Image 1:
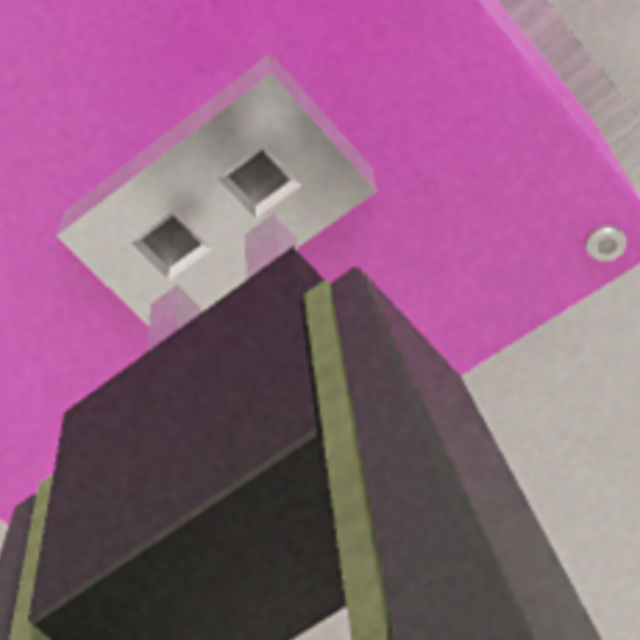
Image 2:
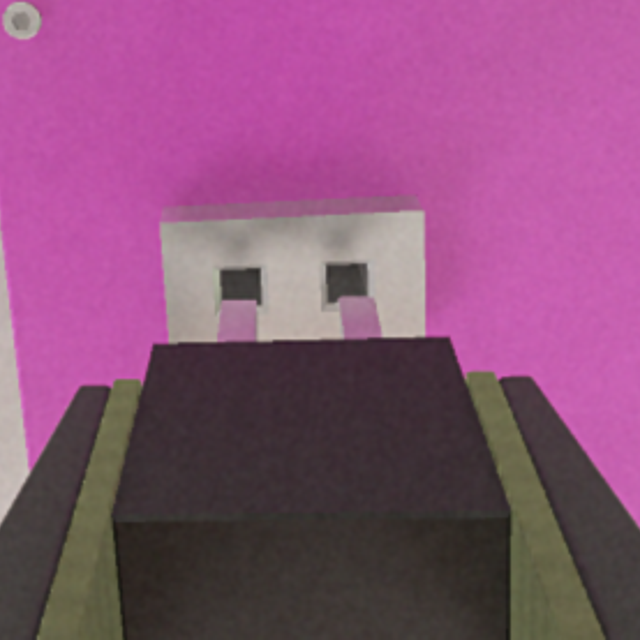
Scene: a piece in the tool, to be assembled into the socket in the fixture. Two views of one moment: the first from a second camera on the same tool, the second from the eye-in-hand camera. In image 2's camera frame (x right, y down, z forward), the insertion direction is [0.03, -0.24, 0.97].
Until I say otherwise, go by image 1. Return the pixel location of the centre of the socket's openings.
(214, 214)
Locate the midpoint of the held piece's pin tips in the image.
(222, 271)
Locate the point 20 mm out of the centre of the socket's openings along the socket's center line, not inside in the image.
(209, 325)
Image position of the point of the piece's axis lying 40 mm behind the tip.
(230, 583)
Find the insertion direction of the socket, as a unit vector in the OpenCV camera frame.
[0.04, -0.42, 0.91]
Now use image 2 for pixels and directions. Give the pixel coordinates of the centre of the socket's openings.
(294, 288)
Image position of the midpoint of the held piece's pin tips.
(298, 314)
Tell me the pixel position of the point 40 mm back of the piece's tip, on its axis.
(311, 598)
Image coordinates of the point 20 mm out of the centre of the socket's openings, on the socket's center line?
(306, 381)
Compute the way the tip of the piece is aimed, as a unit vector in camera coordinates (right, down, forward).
[0.07, -0.24, 0.97]
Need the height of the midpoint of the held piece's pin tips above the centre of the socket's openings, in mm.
9.4 mm
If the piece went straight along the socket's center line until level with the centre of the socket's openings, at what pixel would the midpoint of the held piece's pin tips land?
(293, 276)
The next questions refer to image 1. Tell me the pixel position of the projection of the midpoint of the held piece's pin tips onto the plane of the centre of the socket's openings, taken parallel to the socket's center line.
(224, 223)
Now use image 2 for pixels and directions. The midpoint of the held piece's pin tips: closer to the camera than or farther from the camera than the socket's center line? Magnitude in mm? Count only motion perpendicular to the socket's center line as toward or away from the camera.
closer, 1.5 mm
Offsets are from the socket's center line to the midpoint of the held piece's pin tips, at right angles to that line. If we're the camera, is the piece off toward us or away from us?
toward us
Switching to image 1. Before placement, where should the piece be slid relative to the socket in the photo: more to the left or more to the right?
It should be slid more to the left.
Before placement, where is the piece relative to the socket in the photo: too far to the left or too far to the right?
It's too far to the right.
